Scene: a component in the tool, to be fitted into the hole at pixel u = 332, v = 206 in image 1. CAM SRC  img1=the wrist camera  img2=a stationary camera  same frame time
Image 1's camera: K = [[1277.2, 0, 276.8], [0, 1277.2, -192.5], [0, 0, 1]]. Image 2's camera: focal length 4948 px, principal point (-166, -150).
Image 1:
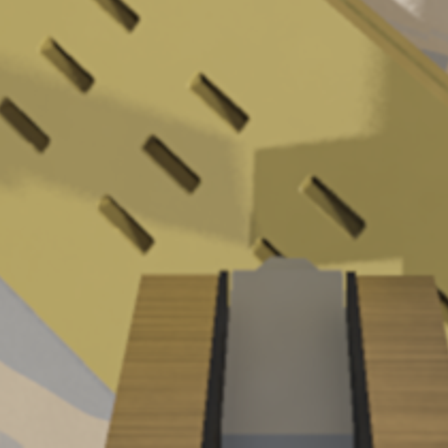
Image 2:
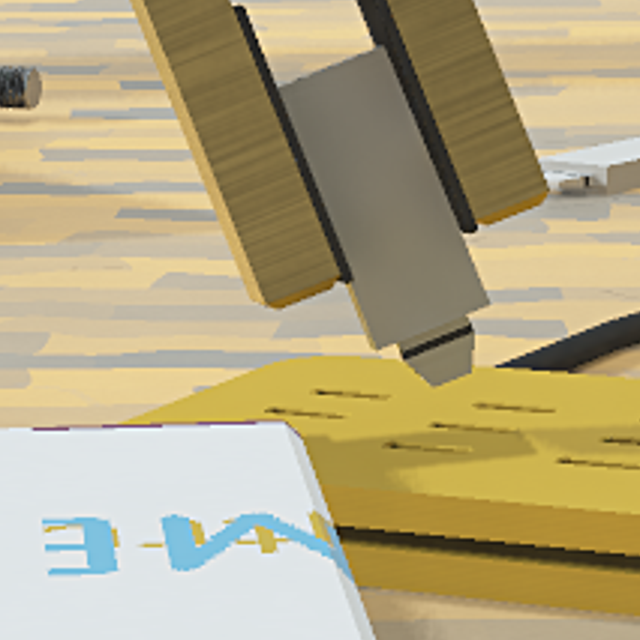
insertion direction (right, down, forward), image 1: [0.34, -0.02, 0.94]
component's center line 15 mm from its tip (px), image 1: (287, 349)
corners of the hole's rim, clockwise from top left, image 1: (311, 174), (366, 224), (353, 239), (299, 189)
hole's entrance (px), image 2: (427, 447)
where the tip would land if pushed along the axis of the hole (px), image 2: (453, 435)
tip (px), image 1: (287, 260)
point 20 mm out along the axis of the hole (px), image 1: (265, 279)
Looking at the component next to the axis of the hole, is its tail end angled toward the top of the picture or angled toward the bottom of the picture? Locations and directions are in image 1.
down
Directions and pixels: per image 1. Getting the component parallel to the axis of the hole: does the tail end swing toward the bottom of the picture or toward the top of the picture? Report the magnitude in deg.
up, 8 degrees
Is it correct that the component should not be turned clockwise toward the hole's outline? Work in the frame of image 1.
No
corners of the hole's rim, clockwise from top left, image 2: (382, 446), (393, 441), (472, 448), (461, 453)
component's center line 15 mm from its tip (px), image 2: (386, 218)
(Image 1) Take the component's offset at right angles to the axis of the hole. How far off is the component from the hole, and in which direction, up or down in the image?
4 mm down
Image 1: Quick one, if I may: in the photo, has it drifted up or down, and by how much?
Down, 4 mm
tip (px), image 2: (452, 380)
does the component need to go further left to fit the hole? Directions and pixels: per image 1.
no
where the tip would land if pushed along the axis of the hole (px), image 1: (302, 244)
